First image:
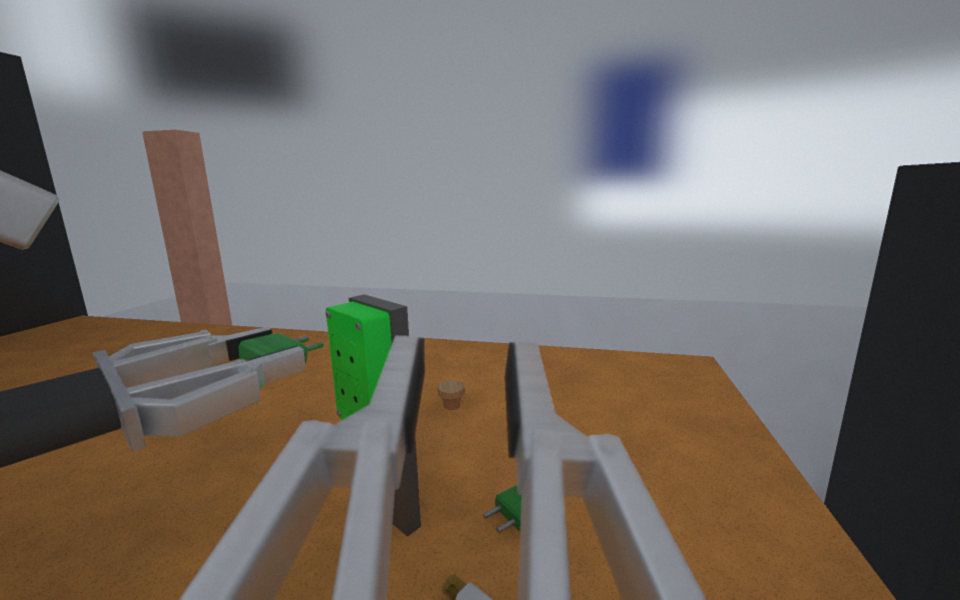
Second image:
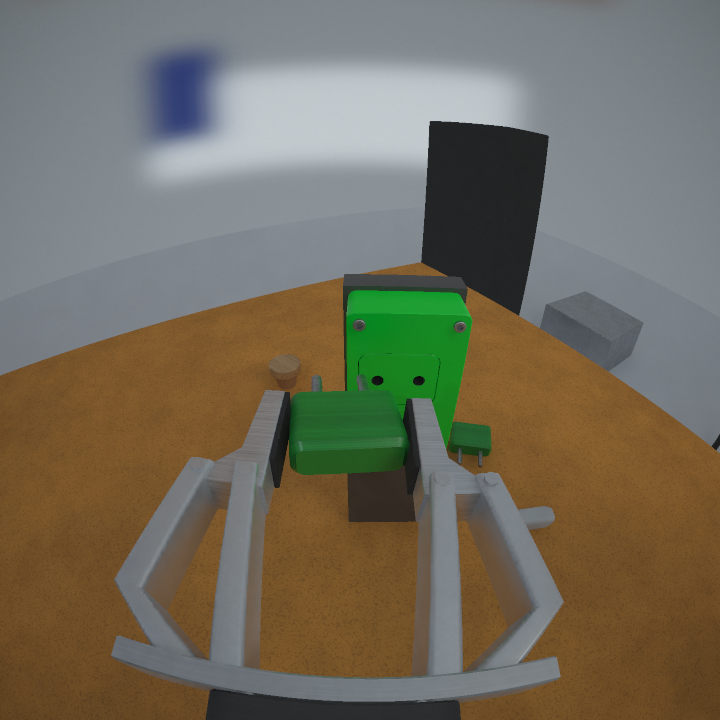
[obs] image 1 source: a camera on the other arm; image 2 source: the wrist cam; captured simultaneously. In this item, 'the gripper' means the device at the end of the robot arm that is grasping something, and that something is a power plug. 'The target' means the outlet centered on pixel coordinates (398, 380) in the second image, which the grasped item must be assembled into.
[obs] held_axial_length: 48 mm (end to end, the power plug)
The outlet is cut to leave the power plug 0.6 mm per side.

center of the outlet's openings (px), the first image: (345, 356)
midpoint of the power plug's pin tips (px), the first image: (315, 341)
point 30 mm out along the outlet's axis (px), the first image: (306, 368)
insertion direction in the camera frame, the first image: [0.69, -0.20, 0.70]
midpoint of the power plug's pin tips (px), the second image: (338, 378)
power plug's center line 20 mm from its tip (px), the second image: (343, 407)
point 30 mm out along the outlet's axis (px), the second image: (403, 426)
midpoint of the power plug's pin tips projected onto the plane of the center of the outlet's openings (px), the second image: (340, 365)
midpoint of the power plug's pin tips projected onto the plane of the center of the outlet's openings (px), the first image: (326, 338)
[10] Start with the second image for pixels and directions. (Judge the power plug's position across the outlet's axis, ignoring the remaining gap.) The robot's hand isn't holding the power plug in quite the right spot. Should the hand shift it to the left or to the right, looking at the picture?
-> It should shift it to the right.
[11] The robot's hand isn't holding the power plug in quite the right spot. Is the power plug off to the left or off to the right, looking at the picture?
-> It's off to the left.
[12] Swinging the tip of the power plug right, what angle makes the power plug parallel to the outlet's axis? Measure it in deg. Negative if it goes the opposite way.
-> +8
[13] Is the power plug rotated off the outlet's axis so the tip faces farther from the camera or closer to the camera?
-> farther
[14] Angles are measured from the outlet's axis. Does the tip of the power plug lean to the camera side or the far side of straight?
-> It leans to the far side, by 3°.
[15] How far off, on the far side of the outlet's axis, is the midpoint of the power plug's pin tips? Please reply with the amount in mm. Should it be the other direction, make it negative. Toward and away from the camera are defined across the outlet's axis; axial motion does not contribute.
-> -9.3
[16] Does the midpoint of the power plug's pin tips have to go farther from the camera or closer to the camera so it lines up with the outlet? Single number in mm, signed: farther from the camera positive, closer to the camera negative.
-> +9.3
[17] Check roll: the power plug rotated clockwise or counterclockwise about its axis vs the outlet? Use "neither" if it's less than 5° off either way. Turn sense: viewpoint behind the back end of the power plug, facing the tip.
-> neither
